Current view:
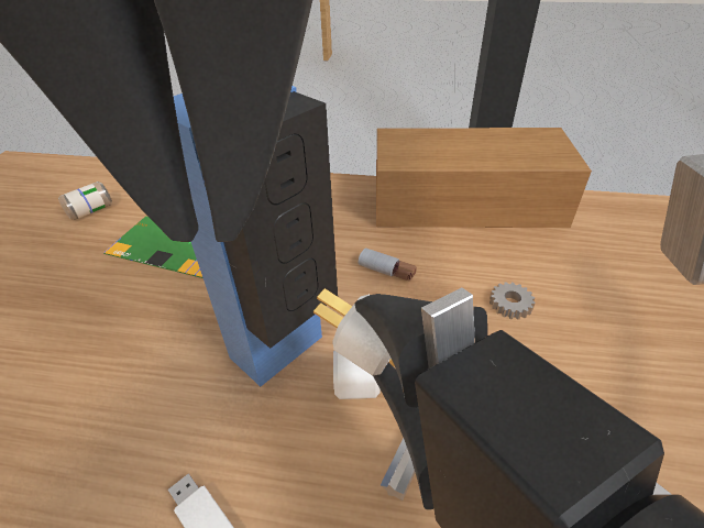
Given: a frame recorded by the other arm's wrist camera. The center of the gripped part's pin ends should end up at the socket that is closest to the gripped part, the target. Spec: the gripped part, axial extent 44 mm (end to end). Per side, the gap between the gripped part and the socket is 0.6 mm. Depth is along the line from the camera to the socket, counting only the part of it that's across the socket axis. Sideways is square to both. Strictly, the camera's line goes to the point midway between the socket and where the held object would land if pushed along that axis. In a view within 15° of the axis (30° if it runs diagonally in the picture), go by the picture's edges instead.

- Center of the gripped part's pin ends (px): (318, 300)
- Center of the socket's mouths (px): (301, 285)
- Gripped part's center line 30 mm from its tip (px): (369, 334)
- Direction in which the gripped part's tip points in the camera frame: [-0.83, -0.52, 0.20]
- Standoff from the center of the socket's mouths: 16.4 mm
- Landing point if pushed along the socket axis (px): (296, 284)
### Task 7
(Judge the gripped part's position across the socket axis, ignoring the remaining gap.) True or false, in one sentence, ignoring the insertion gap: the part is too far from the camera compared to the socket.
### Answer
False, it is not too far from the camera.
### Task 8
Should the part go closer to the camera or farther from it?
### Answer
Farther
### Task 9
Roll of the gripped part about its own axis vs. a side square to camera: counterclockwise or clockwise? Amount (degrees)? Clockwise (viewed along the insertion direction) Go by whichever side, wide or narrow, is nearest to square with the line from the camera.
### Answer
Clockwise, 32°
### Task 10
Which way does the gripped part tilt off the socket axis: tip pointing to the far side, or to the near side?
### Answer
Near side
